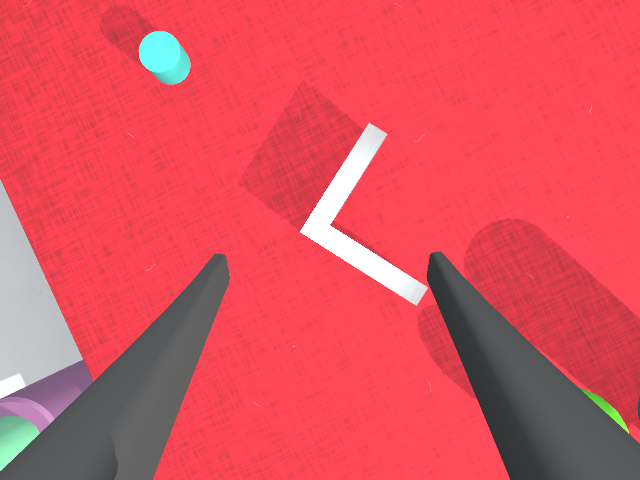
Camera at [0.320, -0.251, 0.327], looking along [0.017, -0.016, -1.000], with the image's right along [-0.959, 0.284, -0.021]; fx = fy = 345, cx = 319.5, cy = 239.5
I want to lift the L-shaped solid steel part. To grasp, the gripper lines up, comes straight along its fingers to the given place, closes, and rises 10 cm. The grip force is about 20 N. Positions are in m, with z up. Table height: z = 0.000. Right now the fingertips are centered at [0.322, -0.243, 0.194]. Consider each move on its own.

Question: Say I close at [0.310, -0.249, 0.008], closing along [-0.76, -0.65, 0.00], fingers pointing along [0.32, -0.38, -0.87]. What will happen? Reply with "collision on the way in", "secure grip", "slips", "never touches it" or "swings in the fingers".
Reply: secure grip

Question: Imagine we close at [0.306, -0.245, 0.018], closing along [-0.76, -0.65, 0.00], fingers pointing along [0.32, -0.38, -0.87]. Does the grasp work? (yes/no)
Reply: yes

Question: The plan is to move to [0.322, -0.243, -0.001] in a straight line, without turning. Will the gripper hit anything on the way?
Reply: Yes

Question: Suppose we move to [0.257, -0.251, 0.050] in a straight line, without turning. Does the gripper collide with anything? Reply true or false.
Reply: false

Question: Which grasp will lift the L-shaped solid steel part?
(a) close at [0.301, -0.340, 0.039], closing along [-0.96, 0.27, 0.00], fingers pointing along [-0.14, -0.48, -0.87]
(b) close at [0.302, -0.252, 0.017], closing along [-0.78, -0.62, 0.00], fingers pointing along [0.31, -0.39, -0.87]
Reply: (b)

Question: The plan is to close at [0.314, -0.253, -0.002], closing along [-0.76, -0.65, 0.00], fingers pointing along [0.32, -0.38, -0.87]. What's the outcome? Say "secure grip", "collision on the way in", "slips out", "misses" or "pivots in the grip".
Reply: collision on the way in

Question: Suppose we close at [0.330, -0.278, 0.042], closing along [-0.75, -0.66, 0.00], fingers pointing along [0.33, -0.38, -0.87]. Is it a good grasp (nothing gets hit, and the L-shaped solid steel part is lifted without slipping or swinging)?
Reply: No.

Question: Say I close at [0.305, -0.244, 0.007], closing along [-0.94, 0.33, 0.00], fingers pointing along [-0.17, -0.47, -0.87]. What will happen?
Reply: A finger hits the L-shaped solid steel part on the way in.

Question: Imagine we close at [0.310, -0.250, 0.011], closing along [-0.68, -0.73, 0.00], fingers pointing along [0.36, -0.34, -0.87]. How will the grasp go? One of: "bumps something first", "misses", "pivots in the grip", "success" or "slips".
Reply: success

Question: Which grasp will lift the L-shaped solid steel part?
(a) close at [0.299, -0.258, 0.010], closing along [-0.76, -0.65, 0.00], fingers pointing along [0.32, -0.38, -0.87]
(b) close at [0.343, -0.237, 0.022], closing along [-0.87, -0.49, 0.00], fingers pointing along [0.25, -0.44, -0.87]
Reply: (a)
